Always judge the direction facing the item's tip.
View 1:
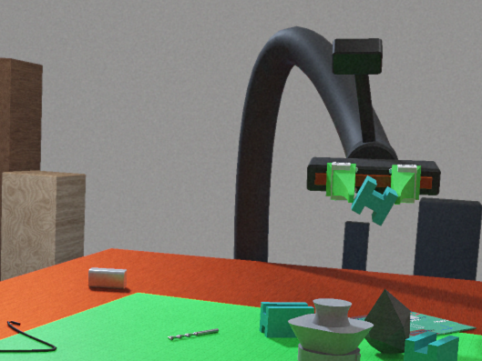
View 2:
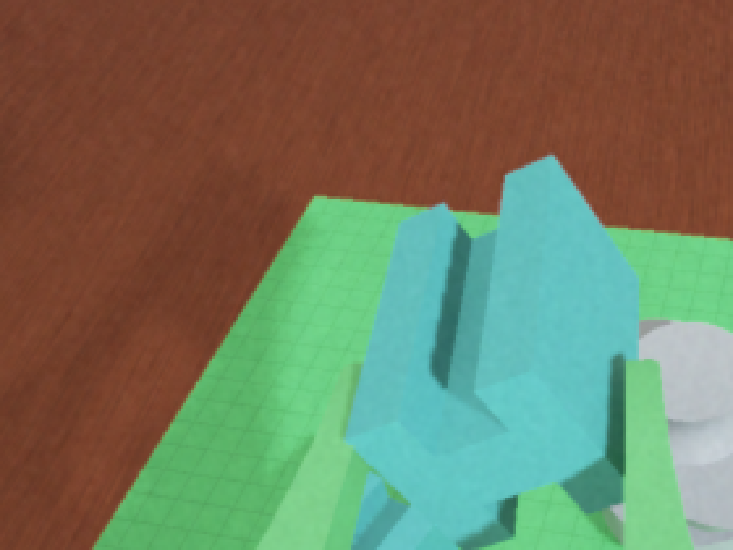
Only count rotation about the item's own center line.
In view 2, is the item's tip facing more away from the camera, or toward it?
away
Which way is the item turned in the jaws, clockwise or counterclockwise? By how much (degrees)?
clockwise, 27°
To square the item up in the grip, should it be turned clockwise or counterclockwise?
counterclockwise
